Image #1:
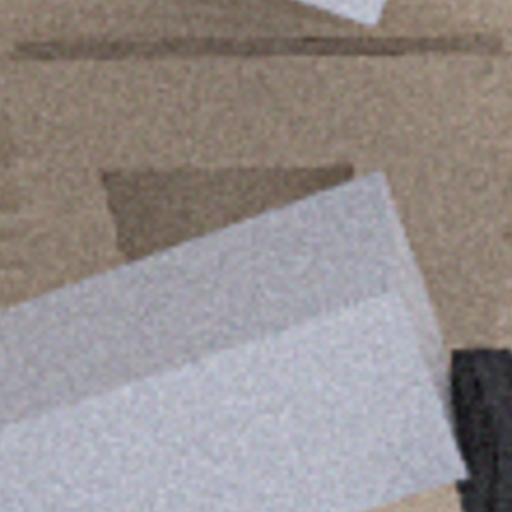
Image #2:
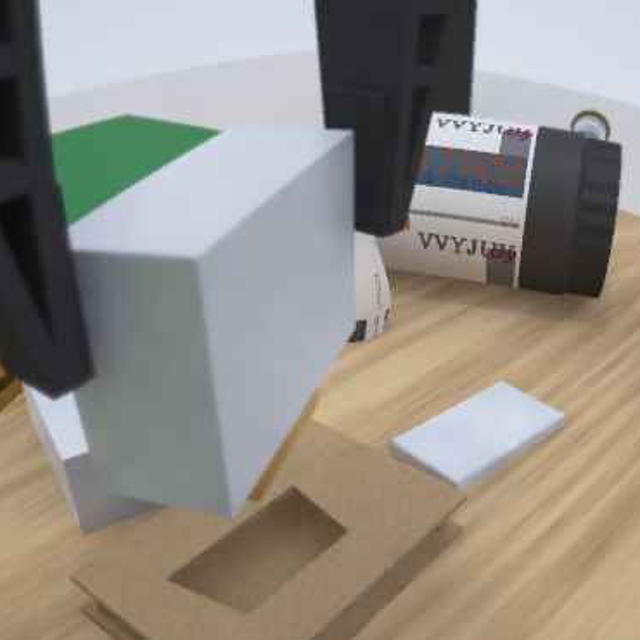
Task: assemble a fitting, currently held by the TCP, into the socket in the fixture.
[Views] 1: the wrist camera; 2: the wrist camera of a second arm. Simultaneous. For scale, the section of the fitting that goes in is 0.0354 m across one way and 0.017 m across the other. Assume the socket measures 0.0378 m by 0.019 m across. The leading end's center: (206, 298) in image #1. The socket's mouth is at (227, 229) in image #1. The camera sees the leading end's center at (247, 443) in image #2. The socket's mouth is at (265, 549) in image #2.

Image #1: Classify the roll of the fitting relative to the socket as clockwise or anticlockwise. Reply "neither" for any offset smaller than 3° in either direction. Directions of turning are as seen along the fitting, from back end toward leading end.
anticlockwise
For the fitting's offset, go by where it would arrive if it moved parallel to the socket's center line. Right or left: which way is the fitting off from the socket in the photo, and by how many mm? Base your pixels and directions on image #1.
Left, 2.4 mm
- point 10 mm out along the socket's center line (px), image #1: (226, 252)
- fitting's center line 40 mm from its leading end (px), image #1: (183, 433)
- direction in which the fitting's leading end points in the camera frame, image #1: [0.04, -0.46, 0.89]
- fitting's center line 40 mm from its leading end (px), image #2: (224, 231)
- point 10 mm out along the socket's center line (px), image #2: (262, 512)
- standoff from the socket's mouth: 27.8 mm
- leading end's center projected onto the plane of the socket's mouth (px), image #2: (257, 555)
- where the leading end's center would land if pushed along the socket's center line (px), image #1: (212, 228)
